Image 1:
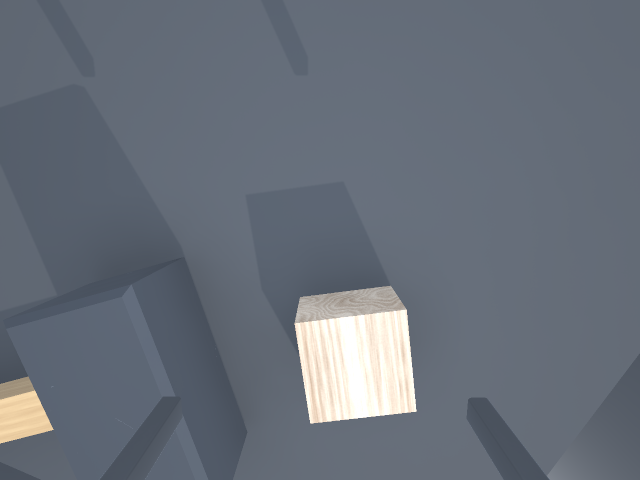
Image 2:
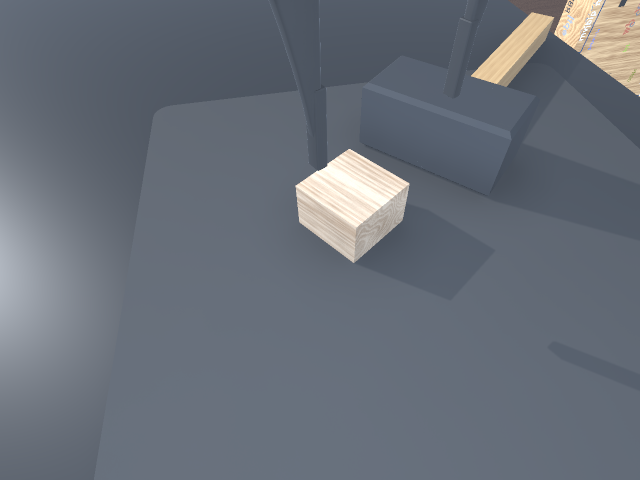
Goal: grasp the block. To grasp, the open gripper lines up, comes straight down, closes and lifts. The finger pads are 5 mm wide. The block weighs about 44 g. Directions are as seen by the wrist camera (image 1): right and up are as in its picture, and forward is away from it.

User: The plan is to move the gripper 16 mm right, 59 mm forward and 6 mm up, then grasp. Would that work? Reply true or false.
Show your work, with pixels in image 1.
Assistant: Open fingertips: (265, 332) and (444, 333)
Their height above the table: 13 mm
Way in: clear.
The fingers overlap it by 19 mm from their tips.
Width at the pads: 47 mm
Once gripped, the pads press on it about 5° from head-on.
Weight: about 44 g
Center of mass: (353, 349), 7 mm horizontally from the middle of where it's gripped
The pads can hold that.
Answer: true

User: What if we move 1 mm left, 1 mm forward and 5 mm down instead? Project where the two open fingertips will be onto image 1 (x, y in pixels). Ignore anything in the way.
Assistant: (179, 422) and (461, 423)

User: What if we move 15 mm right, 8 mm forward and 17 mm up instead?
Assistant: (236, 343) and (501, 344)

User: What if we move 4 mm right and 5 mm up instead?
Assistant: (194, 390) and (478, 391)
